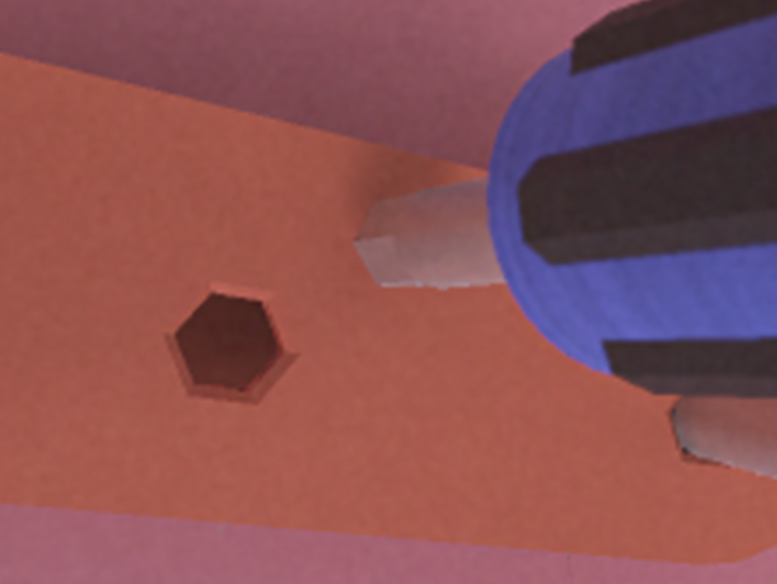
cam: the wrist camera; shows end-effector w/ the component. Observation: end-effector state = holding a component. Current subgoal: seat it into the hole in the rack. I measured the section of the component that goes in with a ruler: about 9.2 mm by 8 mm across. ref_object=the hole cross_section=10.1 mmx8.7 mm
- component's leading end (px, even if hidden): (397, 244)
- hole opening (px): (233, 343)
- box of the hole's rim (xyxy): [178, 293, 286, 392]
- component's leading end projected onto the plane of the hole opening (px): (389, 243)

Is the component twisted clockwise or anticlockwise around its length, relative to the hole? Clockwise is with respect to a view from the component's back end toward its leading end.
anticlockwise

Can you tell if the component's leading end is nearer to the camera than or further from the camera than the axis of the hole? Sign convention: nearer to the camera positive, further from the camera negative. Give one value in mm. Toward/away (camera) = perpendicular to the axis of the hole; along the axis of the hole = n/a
-12.3

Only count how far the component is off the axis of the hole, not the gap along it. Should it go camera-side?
Yes.

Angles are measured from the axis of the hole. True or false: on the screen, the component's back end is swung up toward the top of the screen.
True

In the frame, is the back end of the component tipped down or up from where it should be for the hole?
up

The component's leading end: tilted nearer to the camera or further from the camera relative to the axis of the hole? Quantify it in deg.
nearer, 3°
